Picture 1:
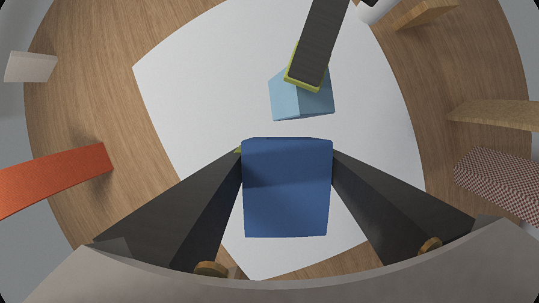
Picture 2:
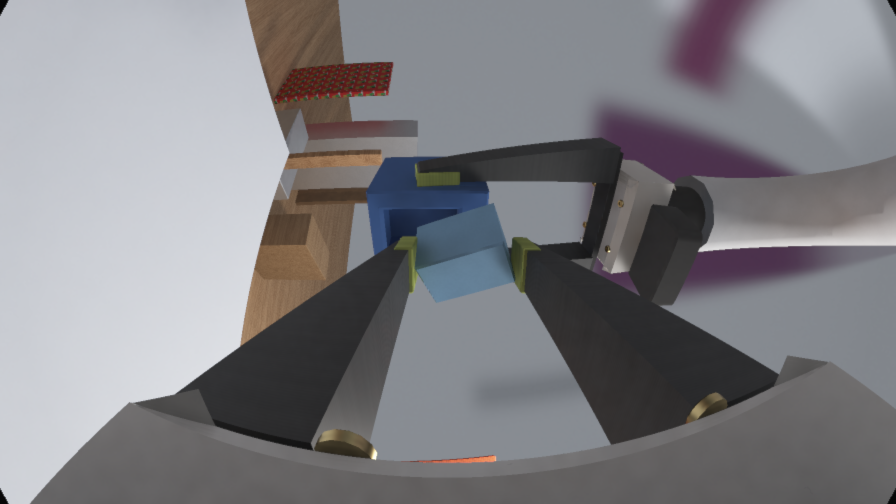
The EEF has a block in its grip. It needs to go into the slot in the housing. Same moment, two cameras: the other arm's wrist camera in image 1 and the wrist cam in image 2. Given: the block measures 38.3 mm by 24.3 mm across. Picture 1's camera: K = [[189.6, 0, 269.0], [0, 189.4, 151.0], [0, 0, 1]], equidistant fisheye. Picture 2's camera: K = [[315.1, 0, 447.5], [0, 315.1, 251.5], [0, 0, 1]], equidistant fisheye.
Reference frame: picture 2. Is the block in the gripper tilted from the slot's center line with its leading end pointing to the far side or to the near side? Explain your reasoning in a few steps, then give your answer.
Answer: If it were straight, the block would be seen about 31° from end-on
It's seen about 38° from end-on
Its back end leans 38 - 31 = 7° to the far side, so its leading end points to the near side
Answer: Near side

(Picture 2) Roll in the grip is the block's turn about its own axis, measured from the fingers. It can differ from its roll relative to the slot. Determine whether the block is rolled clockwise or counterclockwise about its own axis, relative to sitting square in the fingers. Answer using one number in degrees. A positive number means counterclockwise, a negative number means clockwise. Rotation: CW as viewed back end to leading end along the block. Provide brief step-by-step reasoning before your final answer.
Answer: Across its leading end, its midline runs from [428, 243] to [498, 222]
Square in the fingers, that would run from [425, 233] to [499, 233]
So it's rolled about 21° counterclockwise
Answer: 21

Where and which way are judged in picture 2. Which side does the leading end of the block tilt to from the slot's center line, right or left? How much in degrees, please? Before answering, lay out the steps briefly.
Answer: Leading end at [462, 233]
20 mm back along its center line: [465, 260]
If it were straight, that would be at [465, 256]
The difference has a component of 0.8 px right
At about 2.25 px/mm, that's 0.8 / 2.25 = 0.4 mm
Its back end leans asin(0.4 / 20) = 1° that way, so its leading end points left
Answer: Left, 1°

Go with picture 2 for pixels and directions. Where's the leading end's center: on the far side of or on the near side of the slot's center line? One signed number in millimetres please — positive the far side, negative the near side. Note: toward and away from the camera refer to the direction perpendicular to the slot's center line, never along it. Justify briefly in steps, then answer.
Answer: Picture 2: leading end at [462, 233], slot at [421, 232]
Picture 1: leading end at [301, 117], slot at [286, 137]
Let g be the gap along the axis, d the offset away from picture 2's camera, and s the offset to the right in picture 2
s ≈ 21.6 mm
In picture 2 it looks -2.0 mm out along the axis: 0.51 g + 0.85 d - 0.11 s = -2.0
In picture 1 it looks 13.1 mm out along the axis: 1.0 g - 0.03 s = 13.1
Solving: g = 13.7 mm, d = -7.8 mm
Answer: -7.8

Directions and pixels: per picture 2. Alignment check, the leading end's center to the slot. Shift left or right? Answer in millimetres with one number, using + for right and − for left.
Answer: -21.6

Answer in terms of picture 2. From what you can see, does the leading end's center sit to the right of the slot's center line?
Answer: Yes

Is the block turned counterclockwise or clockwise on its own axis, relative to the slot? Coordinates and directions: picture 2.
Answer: Counterclockwise

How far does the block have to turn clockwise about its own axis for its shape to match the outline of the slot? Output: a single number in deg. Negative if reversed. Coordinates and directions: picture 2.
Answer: 21
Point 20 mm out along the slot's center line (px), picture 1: [286, 111]
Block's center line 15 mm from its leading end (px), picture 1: [298, 94]
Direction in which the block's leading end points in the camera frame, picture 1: [0.12, 0.99, 0.12]
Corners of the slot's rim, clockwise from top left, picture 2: [382, 211], [458, 210], [457, 252], [387, 252]
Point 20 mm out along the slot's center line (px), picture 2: [418, 252]
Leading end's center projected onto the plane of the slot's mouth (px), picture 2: [461, 220]
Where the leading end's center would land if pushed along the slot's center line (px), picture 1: [301, 139]

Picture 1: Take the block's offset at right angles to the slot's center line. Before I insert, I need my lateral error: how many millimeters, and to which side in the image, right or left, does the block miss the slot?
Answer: 10.1 mm, right

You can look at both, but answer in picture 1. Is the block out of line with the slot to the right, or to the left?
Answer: right
